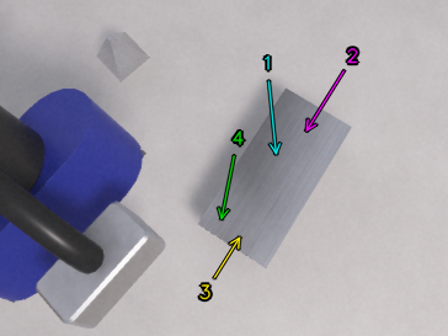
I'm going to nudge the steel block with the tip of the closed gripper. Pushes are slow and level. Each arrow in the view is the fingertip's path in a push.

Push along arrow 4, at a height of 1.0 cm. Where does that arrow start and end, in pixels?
From (234, 155) to (221, 218)

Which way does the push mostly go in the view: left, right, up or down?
down

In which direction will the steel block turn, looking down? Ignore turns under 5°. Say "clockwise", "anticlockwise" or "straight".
anticlockwise
